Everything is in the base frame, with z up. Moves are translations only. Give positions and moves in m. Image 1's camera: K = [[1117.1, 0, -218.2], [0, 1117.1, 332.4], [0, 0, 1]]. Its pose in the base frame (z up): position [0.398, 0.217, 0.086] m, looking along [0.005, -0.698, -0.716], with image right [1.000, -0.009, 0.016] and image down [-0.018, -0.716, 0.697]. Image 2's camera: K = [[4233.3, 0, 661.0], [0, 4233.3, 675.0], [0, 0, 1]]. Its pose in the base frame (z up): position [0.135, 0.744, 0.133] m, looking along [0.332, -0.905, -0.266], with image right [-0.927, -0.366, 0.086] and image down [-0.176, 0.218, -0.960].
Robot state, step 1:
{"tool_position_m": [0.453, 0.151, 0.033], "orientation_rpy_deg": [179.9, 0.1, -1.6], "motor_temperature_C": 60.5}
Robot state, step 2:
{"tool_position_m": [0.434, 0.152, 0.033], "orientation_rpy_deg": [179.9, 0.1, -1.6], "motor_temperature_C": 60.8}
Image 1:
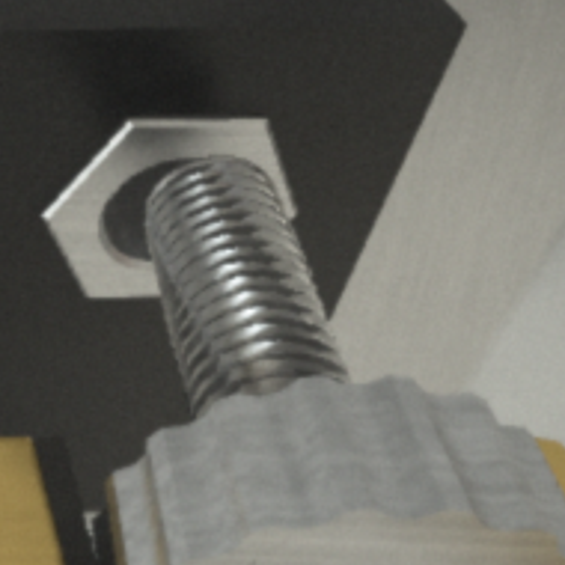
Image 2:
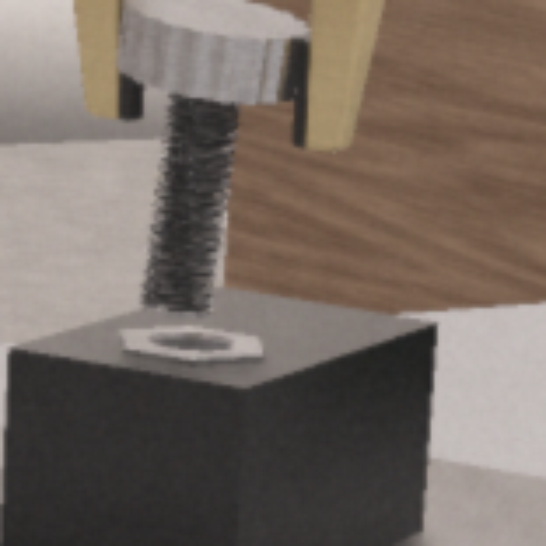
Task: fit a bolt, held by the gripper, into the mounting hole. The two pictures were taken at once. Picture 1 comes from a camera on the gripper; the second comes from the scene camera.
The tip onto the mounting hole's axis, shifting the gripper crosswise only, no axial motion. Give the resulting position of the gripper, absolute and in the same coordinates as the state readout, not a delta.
[0.434, 0.146, 0.033]
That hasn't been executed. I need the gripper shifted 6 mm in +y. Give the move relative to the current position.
[0.000, 0.006, 0.000]
